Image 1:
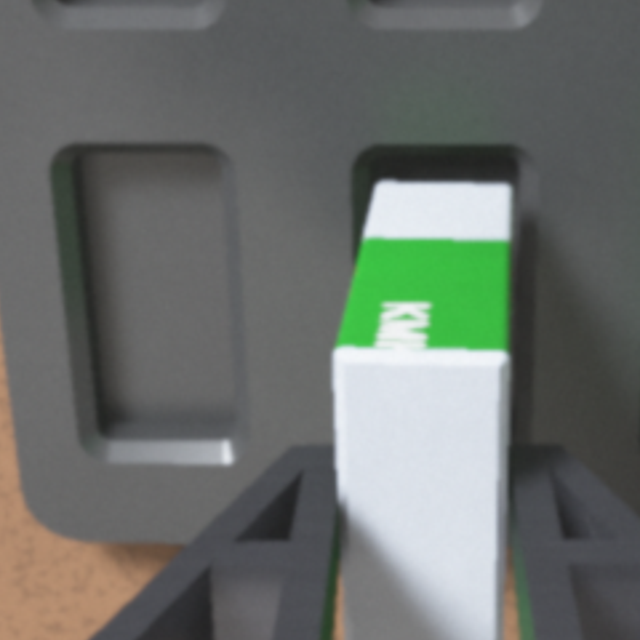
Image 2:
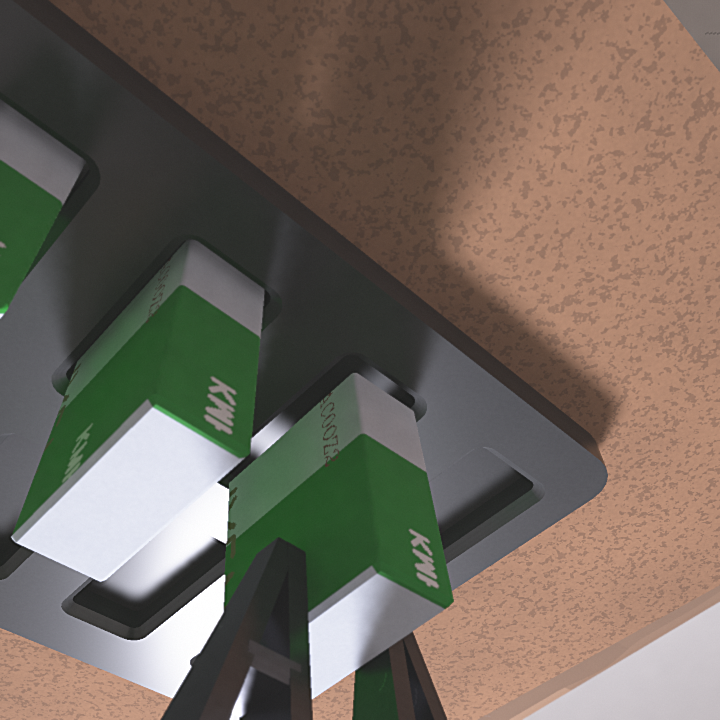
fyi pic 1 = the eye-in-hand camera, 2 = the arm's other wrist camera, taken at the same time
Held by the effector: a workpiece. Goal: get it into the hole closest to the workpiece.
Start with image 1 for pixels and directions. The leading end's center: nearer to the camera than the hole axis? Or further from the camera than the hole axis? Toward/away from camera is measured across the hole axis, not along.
Further
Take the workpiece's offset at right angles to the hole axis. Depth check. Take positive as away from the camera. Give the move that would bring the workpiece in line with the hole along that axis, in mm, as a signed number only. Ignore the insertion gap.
-0.7
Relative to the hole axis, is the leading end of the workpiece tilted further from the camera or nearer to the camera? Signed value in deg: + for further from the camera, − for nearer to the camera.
-1.4
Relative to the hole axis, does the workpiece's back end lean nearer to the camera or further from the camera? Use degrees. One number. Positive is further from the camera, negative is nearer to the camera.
1.4
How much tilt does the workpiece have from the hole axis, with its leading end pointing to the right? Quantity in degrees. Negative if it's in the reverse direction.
2.2
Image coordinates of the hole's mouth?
(444, 311)
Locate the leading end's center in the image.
(444, 323)
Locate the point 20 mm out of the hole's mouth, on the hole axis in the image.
(442, 391)
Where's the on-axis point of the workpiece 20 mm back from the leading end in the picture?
(435, 408)
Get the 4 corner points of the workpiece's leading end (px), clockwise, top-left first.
(384, 187), (504, 189), (500, 449), (389, 446)
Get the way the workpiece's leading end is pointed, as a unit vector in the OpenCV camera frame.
[0.06, -0.40, 0.91]
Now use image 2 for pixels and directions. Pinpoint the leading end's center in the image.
(319, 446)
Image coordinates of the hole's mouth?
(316, 442)
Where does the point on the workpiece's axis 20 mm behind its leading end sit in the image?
(325, 530)
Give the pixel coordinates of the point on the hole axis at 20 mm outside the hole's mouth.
(317, 524)
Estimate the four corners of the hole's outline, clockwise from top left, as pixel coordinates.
(218, 474), (350, 357), (420, 407), (287, 514)
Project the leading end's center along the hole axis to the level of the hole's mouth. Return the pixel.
(319, 440)
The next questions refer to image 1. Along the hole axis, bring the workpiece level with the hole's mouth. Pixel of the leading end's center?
(444, 317)
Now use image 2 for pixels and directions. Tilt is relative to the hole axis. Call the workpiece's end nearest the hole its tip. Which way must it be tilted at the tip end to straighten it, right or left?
right
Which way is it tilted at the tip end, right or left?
left
